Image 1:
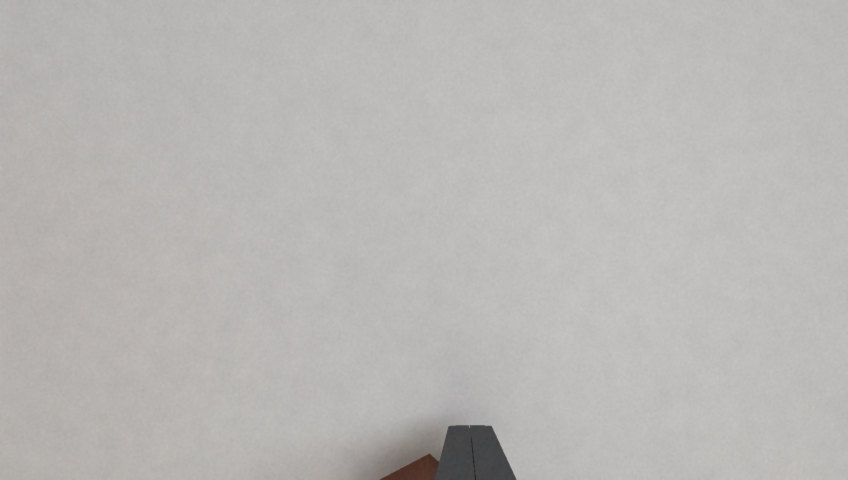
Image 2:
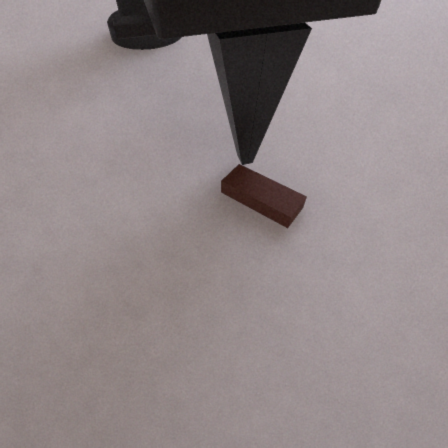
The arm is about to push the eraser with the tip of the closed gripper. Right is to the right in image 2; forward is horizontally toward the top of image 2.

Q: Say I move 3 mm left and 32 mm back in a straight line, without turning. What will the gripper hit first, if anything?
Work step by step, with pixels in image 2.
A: Path of the gripper's tip: [244, 160] to [242, 191]
Height above the table: 5 mm to 5 mm
After 6 mm, a finger hits the eraser at [241, 165].
Answer: The eraser
